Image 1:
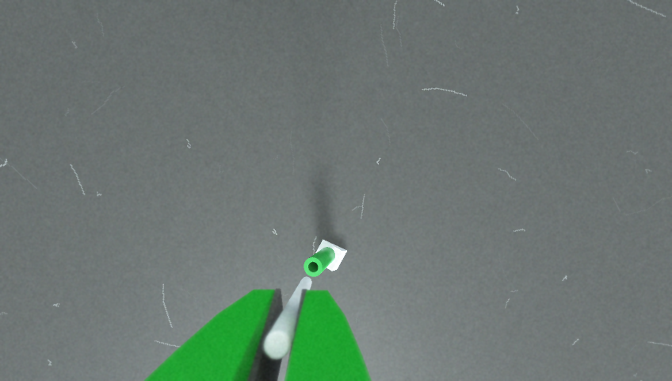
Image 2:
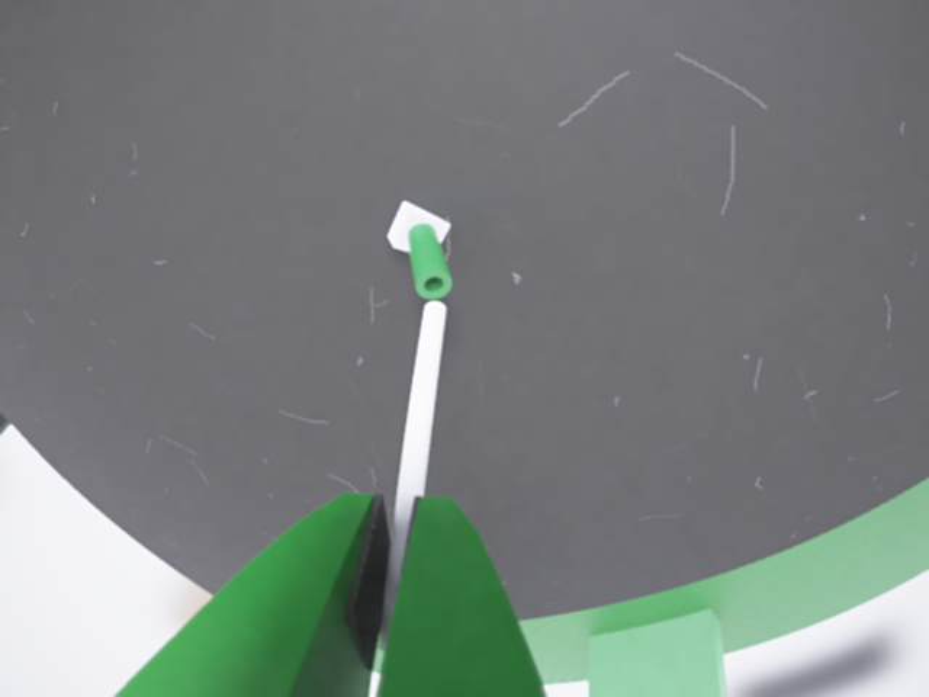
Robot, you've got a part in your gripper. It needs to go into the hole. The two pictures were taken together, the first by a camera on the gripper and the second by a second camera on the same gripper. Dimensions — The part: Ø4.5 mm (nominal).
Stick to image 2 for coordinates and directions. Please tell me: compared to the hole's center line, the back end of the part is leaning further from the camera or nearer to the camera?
further

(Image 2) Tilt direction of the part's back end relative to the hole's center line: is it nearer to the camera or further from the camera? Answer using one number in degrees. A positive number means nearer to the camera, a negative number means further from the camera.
-8

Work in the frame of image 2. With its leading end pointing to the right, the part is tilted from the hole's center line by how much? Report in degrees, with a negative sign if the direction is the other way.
17

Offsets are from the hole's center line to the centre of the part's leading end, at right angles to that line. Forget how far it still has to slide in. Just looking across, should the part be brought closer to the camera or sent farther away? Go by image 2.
farther away

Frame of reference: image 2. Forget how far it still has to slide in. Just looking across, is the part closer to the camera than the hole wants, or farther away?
closer

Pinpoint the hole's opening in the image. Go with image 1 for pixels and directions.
(313, 267)

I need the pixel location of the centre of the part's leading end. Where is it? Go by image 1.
(306, 282)

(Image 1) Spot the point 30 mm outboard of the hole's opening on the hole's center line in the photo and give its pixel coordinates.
(285, 290)

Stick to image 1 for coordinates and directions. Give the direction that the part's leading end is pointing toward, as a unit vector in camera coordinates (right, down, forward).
[-0.03, 0.16, 0.99]

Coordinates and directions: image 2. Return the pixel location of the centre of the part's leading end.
(435, 307)

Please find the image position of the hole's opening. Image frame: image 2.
(433, 285)

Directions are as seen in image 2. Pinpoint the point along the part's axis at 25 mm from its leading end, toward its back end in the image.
(421, 410)

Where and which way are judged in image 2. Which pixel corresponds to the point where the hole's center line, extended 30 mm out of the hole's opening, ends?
(456, 377)

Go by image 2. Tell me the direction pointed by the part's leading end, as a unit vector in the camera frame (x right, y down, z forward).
[0.07, -0.83, 0.56]

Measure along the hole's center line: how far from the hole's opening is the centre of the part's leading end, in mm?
12 mm

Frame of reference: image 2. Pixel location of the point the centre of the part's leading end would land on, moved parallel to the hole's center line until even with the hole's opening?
(428, 276)

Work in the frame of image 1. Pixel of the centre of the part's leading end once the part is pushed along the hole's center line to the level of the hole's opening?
(315, 273)
